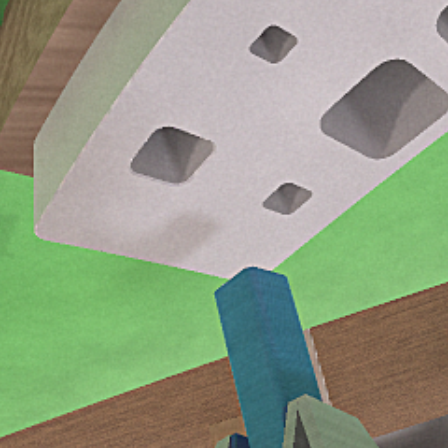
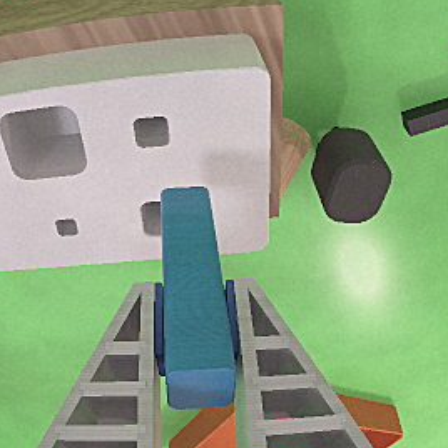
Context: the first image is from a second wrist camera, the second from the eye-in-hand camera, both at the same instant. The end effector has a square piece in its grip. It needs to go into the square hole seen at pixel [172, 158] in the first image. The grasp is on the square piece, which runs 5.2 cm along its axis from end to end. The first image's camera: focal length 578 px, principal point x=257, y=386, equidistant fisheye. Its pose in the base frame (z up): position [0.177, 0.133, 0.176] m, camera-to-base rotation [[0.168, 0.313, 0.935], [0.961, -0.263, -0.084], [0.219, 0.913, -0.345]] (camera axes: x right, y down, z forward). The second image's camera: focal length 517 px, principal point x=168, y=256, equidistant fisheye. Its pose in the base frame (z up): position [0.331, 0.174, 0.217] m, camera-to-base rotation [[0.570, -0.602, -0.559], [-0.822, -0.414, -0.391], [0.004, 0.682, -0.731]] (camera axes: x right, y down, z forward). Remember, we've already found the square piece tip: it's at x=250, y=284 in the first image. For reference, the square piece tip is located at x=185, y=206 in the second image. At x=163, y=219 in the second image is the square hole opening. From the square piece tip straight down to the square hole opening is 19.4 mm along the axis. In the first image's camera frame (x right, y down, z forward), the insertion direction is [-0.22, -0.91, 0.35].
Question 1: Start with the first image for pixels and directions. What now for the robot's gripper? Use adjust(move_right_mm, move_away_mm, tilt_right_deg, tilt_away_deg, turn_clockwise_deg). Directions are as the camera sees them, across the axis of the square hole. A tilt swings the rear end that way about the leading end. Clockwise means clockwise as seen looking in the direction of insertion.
adjust(-8.8, -18.2, 0, -2, -3)
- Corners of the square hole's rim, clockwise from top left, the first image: x=161, y=124, x=220, y=146, x=182, y=188, x=125, y=171
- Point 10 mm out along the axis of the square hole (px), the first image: x=180, y=198
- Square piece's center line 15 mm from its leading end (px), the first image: x=269, y=356
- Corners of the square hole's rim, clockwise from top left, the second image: x=139, y=203, x=183, y=200, x=187, y=233, x=145, y=237
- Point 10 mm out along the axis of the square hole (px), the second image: x=163, y=242
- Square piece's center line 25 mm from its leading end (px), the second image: x=191, y=279
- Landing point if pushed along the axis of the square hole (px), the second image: x=183, y=162
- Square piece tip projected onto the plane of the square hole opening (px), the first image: x=230, y=206
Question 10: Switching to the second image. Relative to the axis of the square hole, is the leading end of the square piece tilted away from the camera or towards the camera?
Away
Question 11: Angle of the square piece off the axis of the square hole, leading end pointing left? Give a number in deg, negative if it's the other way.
1.3
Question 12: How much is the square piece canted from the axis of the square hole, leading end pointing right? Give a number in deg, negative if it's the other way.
-1.3
